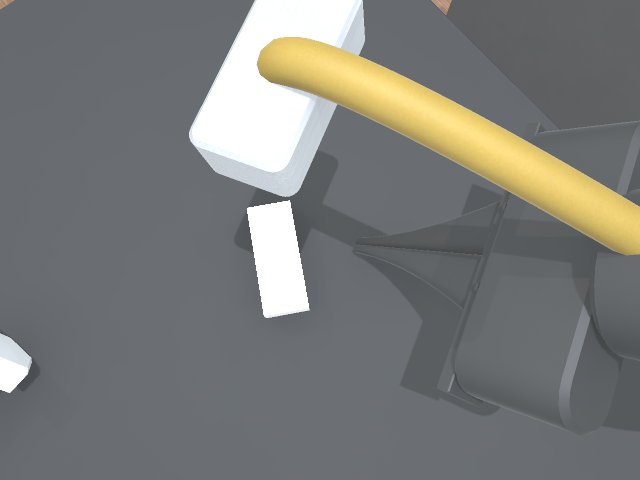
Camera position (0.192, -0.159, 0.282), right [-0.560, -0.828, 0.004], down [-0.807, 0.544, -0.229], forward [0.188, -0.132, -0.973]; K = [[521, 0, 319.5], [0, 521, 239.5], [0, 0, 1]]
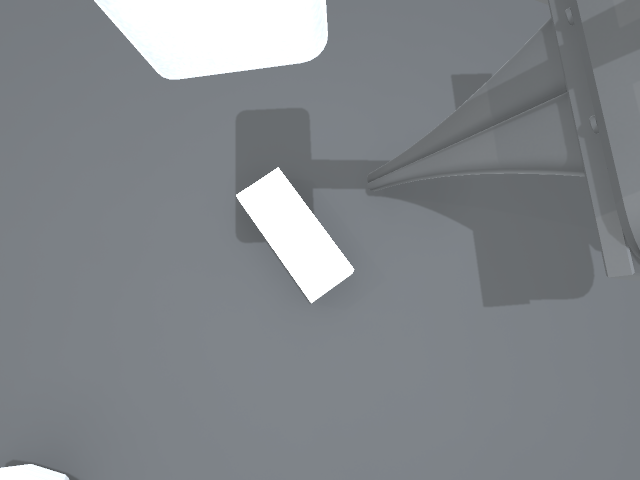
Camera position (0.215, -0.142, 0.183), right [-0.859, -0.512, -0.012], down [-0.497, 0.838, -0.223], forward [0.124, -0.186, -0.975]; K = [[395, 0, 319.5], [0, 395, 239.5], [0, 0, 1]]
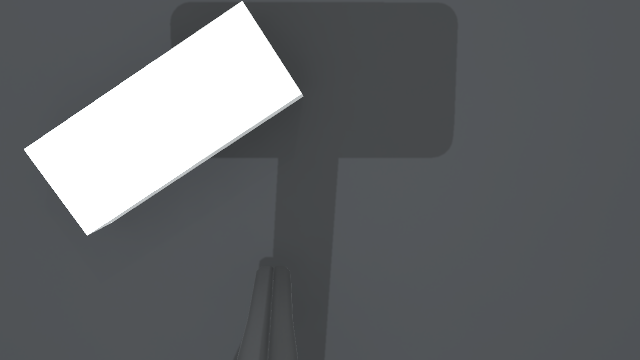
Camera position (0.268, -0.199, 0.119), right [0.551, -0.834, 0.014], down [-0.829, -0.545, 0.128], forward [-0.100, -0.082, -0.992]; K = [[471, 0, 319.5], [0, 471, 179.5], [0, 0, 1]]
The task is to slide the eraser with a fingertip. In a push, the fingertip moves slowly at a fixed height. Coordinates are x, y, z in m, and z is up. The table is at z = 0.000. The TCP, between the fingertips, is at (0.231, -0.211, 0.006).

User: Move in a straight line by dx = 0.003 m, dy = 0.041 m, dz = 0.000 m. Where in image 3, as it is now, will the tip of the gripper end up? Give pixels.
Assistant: (138, 168)

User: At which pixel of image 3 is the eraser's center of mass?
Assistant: (171, 121)

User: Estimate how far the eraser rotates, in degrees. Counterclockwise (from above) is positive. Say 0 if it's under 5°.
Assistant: -16
